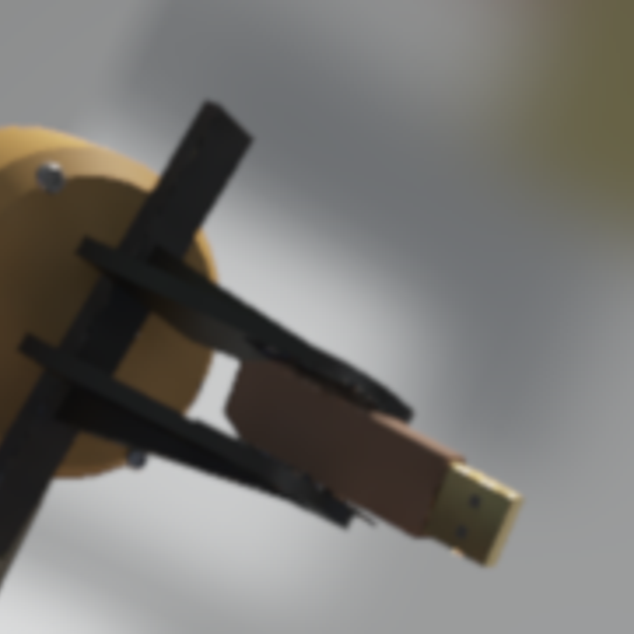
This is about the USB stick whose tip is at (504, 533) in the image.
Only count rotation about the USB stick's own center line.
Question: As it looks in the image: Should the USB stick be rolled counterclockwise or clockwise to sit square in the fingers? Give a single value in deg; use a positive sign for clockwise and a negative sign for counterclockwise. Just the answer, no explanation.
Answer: 19
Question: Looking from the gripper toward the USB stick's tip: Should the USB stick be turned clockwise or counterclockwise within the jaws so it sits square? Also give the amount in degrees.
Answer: counterclockwise, 19°
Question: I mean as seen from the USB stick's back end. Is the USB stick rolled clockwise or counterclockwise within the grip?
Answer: clockwise
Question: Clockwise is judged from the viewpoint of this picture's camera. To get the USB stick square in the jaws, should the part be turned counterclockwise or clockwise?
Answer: clockwise
